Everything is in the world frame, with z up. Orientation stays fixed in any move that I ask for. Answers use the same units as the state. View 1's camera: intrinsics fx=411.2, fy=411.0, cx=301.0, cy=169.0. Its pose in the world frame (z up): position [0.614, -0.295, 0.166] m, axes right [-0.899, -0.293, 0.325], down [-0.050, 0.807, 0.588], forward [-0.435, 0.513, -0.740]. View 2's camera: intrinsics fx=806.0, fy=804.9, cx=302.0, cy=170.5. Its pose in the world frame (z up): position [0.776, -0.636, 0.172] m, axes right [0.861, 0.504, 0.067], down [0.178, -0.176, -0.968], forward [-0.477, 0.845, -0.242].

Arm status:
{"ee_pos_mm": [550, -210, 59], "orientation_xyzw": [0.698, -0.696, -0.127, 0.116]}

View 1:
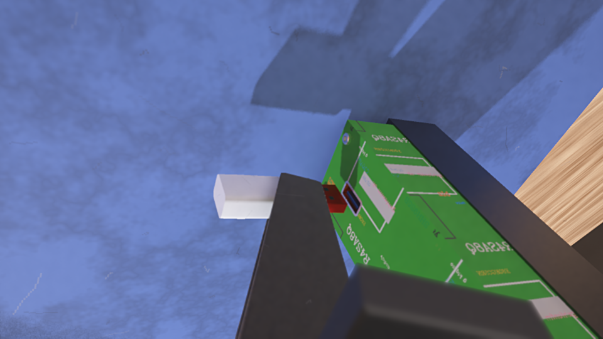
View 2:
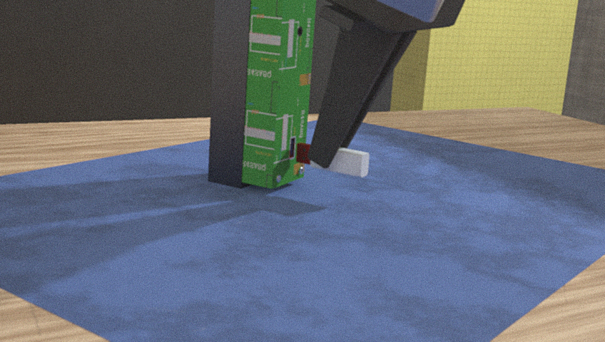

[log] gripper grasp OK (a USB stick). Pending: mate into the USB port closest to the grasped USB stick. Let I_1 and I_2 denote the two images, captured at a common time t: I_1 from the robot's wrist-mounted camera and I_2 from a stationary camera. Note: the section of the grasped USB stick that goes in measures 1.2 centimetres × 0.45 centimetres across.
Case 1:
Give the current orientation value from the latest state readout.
[0.698, -0.696, -0.127, 0.116]
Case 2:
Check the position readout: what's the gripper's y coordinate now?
-210
